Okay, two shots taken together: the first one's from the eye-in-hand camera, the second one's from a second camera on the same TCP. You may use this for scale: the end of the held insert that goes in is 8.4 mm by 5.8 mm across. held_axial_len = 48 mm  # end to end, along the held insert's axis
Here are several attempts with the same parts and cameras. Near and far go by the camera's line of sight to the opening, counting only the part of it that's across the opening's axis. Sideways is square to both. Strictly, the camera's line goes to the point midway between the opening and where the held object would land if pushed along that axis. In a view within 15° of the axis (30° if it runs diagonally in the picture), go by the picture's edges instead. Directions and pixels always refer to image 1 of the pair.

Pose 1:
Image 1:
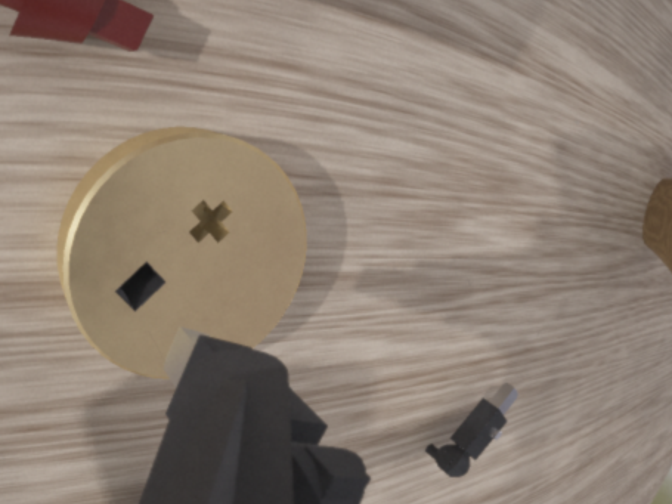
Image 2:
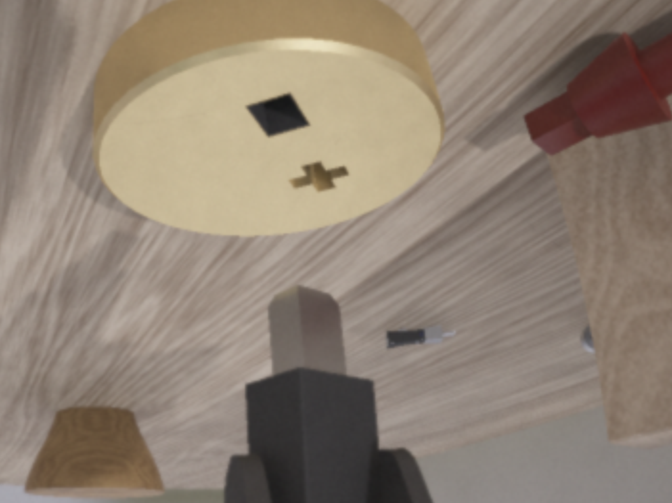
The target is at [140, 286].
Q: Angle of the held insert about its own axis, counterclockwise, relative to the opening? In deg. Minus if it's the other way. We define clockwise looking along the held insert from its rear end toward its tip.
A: 27
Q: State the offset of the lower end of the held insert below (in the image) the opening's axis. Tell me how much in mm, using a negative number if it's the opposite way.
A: 0
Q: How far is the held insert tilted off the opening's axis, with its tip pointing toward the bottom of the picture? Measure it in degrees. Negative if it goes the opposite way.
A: 0
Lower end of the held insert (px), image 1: [182, 346]
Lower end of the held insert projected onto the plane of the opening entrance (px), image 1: [139, 286]
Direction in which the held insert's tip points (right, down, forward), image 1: [-0.51, -0.38, 0.77]

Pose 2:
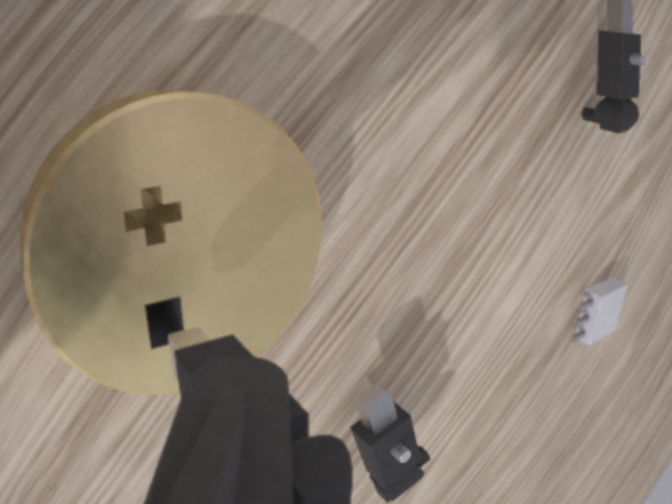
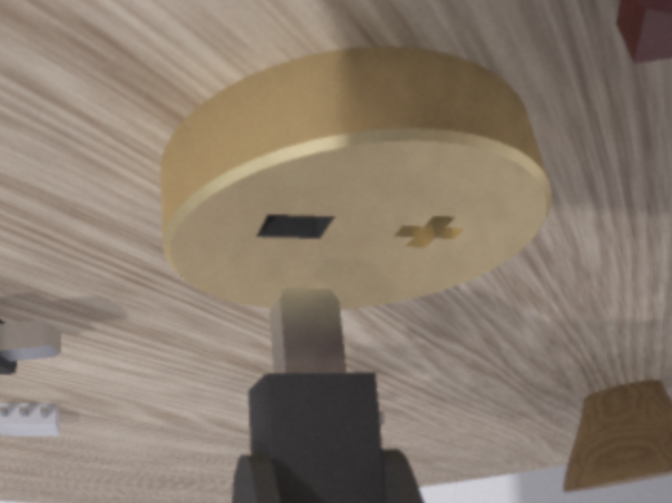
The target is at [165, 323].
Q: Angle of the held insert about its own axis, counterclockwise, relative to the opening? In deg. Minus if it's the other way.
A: 0
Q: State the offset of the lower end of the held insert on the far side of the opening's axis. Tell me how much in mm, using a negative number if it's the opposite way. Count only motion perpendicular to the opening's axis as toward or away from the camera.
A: 0
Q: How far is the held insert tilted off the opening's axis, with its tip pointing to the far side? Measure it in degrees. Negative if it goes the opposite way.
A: 0
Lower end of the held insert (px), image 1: [182, 346]
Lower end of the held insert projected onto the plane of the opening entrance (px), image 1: [165, 323]
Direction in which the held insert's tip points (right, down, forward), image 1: [-0.51, -0.38, 0.77]

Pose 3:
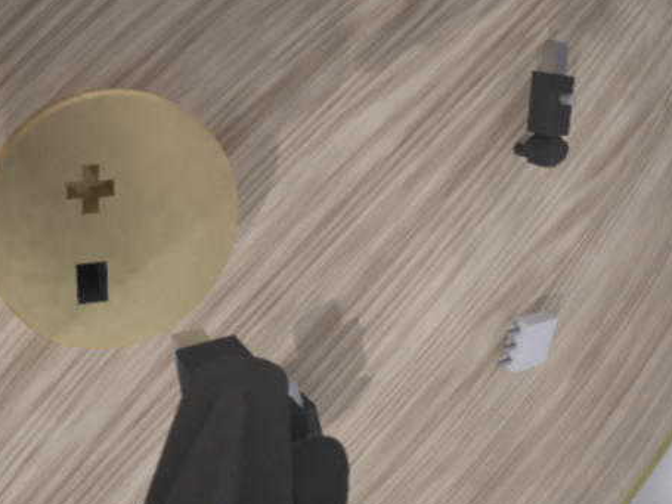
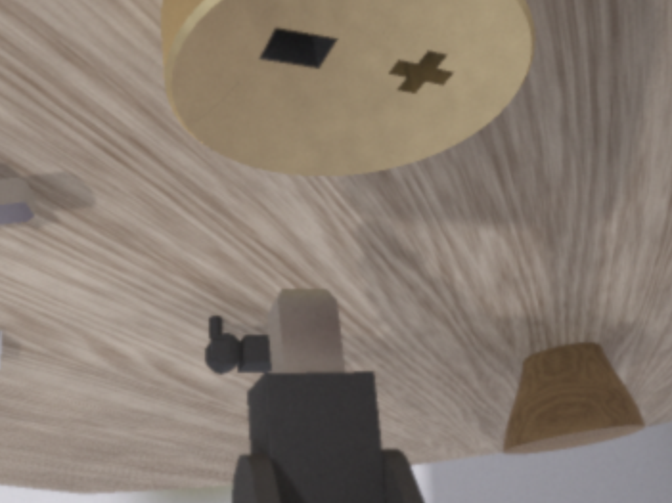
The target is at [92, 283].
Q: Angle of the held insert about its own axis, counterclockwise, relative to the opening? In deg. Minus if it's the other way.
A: 7
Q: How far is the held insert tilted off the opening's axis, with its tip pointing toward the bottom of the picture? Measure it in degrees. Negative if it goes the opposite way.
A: 0
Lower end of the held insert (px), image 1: [185, 346]
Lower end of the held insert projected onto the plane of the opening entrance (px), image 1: [135, 279]
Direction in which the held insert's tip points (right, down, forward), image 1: [-0.49, -0.38, 0.78]

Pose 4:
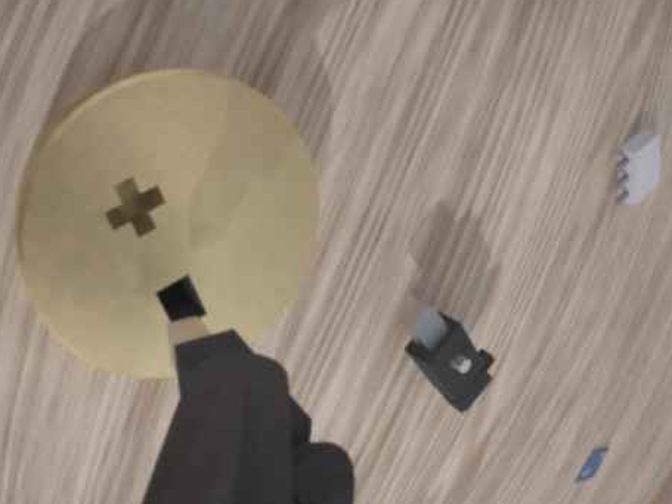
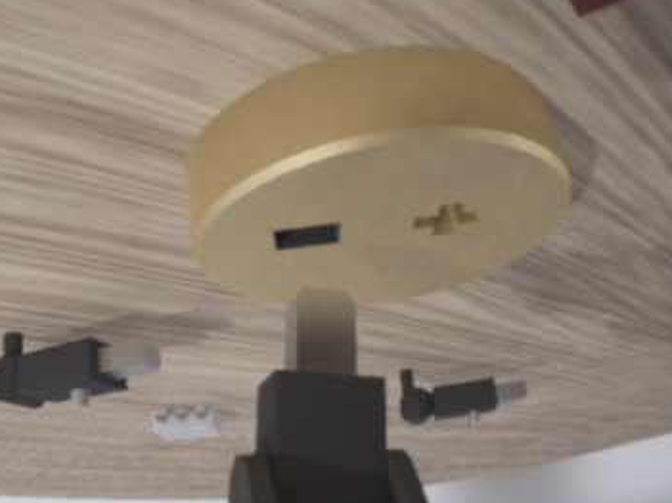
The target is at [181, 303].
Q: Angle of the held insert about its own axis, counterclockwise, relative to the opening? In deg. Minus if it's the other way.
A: -18
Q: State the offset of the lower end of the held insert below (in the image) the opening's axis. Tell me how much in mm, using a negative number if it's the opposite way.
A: 1
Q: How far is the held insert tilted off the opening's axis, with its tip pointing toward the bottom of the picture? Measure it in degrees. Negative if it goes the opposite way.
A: -6
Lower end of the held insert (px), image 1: [180, 335]
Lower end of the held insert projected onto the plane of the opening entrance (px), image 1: [163, 312]
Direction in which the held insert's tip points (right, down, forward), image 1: [-0.51, -0.46, 0.73]
